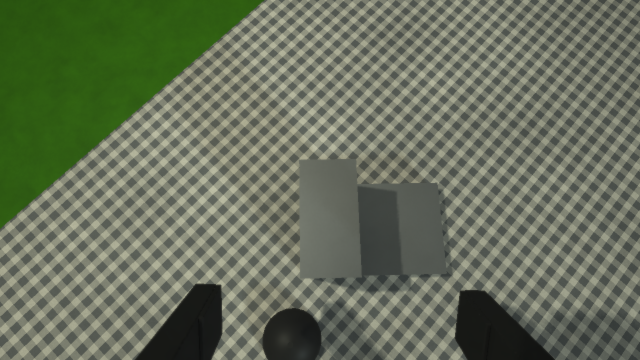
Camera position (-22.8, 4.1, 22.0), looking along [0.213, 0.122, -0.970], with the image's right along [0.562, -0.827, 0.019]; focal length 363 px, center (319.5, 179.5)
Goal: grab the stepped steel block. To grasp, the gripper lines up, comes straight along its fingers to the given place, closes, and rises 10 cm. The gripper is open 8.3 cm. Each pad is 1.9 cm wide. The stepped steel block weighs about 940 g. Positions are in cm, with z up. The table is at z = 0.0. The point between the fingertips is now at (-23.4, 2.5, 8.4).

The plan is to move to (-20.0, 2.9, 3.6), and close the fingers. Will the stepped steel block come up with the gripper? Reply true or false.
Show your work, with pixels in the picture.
Open fingertips: (281, 234) and (446, 239)
Their height above the table: 3.6 cm
Way in: clear.
The fingers overlap it by 3.3 cm from their tips.
Width at the pads: 2.6 cm
Once gripped, the pads press on it head-on.
Weight: about 940 g
Center of mass: (348, 226)
The pads can hold that.
Answer: true
